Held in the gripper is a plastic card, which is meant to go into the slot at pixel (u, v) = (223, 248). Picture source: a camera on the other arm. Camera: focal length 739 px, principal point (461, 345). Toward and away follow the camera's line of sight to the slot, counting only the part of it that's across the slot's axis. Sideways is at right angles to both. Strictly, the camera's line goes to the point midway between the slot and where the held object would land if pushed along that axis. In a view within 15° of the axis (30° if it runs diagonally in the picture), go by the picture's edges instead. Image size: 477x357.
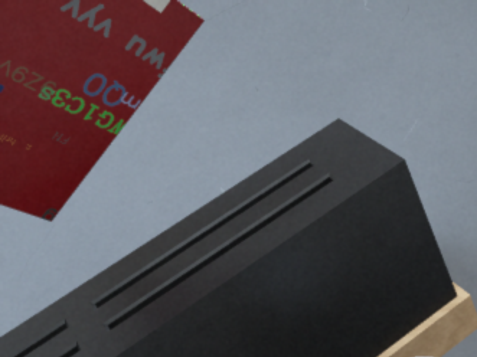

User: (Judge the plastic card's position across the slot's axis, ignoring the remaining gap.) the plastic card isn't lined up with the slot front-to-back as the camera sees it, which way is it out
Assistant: back, away from the camera

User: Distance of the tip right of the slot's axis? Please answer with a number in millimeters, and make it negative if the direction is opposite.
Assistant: -2

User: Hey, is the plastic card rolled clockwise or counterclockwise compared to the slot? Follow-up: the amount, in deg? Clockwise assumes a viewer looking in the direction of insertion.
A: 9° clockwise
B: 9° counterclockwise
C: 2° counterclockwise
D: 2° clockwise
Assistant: A

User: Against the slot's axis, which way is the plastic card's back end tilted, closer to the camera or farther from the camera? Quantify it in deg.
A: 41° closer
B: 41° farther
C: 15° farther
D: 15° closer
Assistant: D

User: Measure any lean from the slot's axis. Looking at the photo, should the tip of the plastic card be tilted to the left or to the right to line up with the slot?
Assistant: To the left.

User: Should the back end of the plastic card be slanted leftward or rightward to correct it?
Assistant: It should be slanted rightward.
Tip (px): (124, 124)
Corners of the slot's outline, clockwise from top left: (105, 323), (328, 174), (333, 178), (109, 329)
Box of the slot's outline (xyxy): [105, 174, 333, 329]
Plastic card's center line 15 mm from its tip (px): (56, 89)
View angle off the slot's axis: 58°
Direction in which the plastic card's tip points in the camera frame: [0.46, 0.17, 0.87]
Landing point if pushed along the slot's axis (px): (185, 210)
